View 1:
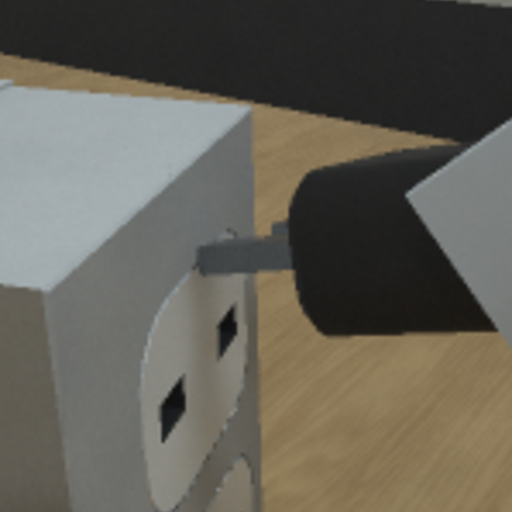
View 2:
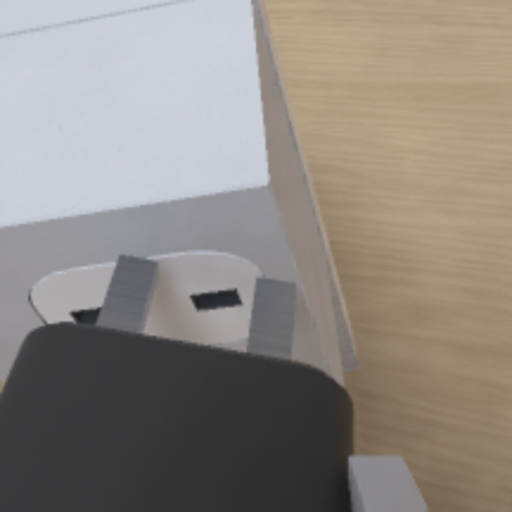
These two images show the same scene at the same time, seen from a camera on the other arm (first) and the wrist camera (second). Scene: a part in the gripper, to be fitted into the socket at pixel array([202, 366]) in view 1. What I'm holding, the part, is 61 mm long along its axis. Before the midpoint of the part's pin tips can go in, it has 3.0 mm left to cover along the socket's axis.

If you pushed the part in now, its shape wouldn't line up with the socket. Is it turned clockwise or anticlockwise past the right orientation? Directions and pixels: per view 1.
It's turned clockwise past it.
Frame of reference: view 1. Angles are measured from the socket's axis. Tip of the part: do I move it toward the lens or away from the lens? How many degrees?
Toward the lens, 14°
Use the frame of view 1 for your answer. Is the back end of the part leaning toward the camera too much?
Yes
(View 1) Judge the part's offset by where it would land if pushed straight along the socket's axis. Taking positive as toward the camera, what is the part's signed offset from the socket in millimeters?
-3.9 mm
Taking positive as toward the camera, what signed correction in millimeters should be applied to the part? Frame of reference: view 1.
+3.9 mm
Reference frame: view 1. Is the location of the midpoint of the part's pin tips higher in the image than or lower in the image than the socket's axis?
Higher
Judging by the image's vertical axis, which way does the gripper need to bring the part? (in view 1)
Down
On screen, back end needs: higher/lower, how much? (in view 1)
Lower, 9°
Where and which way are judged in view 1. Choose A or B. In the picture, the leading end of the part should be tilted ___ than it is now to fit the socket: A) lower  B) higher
B
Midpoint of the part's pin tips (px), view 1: x=246, y=244
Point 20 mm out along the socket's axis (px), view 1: x=334, y=386
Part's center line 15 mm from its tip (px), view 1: x=336, y=237
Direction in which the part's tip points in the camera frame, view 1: [-0.90, 0.06, 0.44]
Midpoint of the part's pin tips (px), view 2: x=206, y=275
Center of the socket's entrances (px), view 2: x=155, y=308
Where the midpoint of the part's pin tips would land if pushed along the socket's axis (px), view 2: x=206, y=256
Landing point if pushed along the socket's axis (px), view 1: x=227, y=242
